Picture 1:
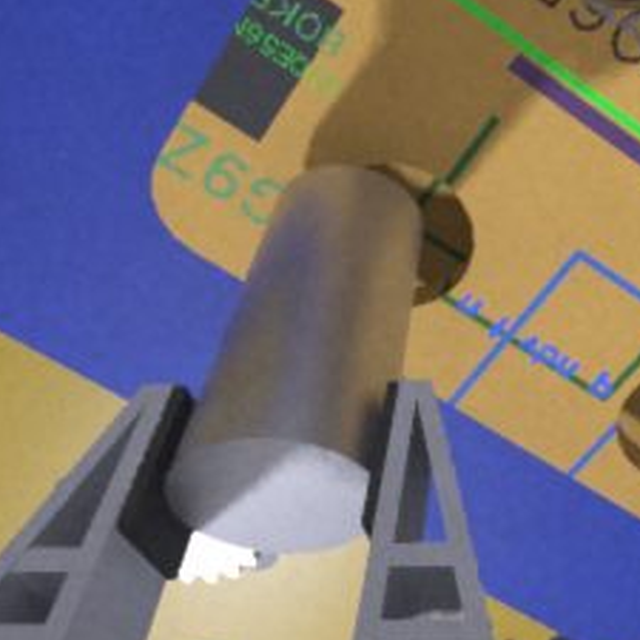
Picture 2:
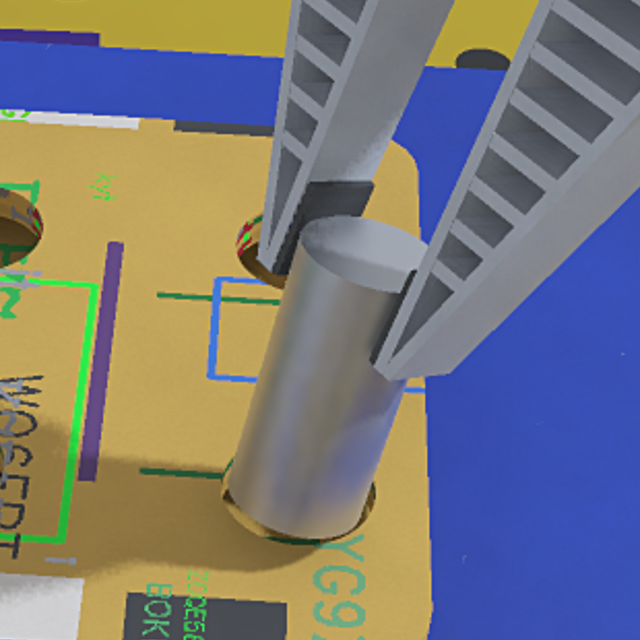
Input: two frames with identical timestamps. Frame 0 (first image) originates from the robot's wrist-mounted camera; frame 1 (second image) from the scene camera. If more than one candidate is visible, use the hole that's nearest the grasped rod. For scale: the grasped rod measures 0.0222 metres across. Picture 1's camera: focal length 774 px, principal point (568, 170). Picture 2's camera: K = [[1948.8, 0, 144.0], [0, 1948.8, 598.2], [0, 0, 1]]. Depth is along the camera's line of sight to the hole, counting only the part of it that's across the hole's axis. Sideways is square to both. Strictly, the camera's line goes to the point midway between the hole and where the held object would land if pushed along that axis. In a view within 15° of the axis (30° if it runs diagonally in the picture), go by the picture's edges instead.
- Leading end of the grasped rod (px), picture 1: (349, 223)
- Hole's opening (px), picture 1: (394, 238)
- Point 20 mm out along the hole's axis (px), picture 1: (363, 303)
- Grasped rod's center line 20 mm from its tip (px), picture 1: (323, 323)
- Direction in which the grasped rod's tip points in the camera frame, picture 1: [-0.06, -0.60, 0.80]
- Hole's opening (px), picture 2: (298, 487)
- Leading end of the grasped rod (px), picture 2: (294, 496)
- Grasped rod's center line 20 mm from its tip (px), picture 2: (327, 393)
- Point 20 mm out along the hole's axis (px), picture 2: (308, 400)
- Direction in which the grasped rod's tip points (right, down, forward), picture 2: [-0.21, 0.77, 0.60]
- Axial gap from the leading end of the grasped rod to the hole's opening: 5.5 mm
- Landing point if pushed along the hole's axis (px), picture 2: (291, 519)
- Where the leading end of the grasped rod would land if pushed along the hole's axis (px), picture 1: (358, 209)
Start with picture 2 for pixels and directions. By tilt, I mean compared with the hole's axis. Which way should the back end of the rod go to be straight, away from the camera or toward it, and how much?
Toward the camera, 13 degrees.
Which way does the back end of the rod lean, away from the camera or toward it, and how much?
Away from the camera, 13 degrees.
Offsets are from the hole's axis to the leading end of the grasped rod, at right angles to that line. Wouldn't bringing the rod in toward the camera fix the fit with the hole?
No
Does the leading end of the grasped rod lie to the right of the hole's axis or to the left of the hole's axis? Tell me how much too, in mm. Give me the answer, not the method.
0.5 mm left
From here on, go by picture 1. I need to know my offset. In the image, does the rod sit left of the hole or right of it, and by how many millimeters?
Left of it, 7.1 mm
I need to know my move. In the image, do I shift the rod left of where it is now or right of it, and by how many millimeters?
Right of it, 7.1 mm
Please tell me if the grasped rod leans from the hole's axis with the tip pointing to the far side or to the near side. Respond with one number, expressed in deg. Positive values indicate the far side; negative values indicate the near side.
-12
